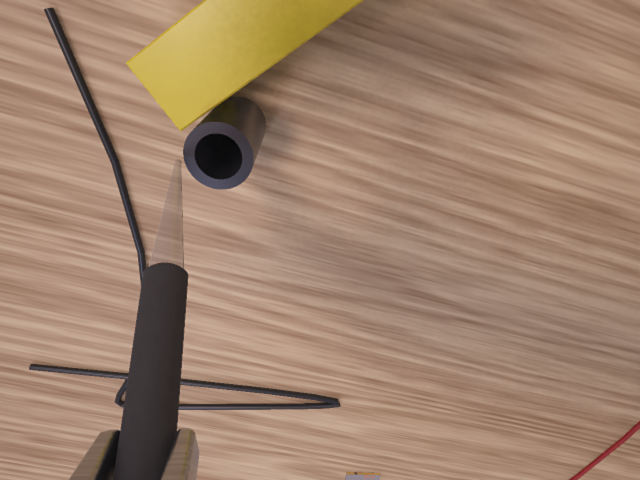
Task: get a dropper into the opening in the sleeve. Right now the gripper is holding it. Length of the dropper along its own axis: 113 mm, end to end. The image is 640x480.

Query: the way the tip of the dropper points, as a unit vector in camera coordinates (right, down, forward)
[-0.11, -0.81, 0.58]
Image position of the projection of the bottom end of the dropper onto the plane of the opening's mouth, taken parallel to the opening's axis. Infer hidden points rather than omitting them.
[180, 158]
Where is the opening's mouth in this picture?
[218, 156]
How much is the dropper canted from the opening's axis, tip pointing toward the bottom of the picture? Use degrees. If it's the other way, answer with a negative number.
-26
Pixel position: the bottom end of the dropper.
[178, 161]
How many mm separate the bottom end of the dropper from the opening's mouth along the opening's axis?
2.5 mm
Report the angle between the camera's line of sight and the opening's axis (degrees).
21
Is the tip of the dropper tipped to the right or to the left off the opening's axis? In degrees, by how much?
6° left
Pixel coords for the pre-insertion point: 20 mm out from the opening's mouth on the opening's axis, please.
[205, 177]
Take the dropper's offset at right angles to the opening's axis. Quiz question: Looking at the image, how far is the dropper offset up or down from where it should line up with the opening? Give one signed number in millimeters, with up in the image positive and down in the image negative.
-0.6 mm
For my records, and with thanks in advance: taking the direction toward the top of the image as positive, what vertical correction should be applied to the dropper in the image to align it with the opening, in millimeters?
+0.6 mm
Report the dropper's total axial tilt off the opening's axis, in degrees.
27
